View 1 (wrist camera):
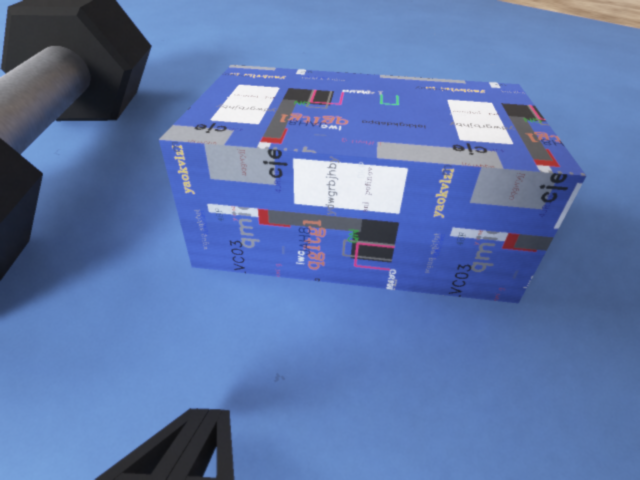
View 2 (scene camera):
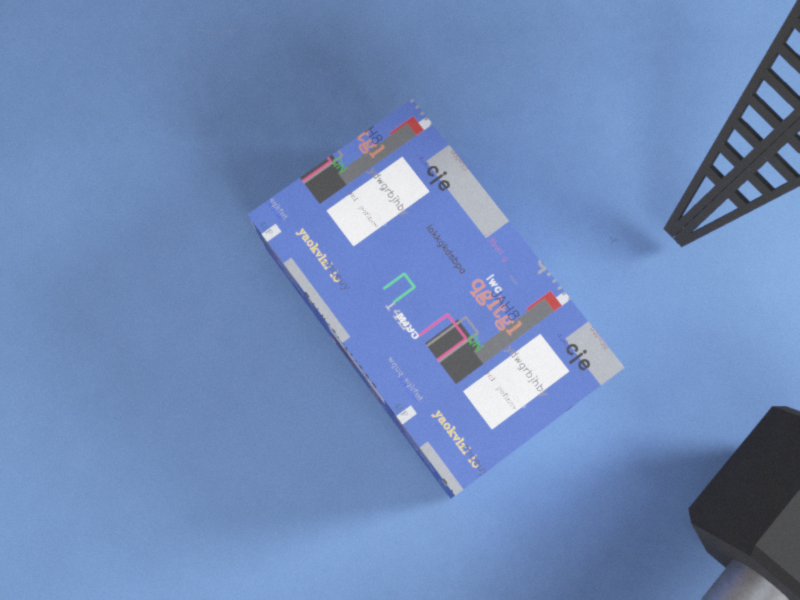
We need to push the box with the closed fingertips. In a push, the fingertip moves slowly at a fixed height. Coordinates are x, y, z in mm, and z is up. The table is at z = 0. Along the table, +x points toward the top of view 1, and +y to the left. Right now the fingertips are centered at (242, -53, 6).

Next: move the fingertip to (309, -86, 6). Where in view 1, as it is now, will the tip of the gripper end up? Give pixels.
(339, 237)

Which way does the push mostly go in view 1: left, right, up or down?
up

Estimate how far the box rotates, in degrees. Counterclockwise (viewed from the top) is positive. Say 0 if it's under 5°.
0
